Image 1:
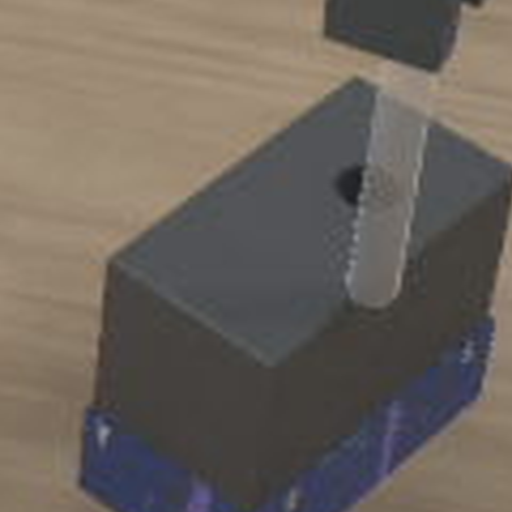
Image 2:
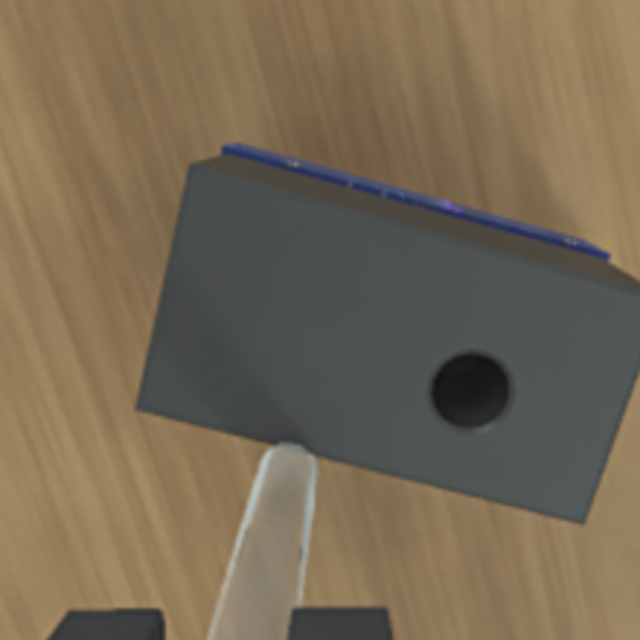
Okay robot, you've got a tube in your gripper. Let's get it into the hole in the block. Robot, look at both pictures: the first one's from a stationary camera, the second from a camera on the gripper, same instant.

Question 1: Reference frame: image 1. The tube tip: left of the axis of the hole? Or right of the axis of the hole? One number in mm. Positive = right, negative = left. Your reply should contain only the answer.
+4.0
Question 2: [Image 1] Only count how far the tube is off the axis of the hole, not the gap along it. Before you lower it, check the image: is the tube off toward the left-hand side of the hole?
No
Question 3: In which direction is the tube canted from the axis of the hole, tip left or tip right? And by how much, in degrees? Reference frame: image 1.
0 deg
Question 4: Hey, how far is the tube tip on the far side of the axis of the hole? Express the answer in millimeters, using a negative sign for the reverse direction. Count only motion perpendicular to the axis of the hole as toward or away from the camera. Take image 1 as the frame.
-33.4
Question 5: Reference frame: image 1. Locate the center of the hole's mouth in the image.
(369, 185)
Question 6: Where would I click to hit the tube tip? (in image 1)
(371, 291)
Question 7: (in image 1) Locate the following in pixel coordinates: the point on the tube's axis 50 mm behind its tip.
(404, 103)
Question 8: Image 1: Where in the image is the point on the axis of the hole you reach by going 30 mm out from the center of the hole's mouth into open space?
(387, 75)
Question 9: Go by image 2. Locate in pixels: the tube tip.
(288, 469)
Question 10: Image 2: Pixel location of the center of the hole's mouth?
(471, 393)
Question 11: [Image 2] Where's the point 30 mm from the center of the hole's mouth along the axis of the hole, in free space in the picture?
(493, 452)
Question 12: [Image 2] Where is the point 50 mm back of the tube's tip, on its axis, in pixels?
(257, 615)
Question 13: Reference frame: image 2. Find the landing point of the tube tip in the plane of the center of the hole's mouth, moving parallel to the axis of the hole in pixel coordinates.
(289, 465)
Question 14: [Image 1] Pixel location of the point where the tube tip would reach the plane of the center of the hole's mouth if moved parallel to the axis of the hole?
(370, 299)
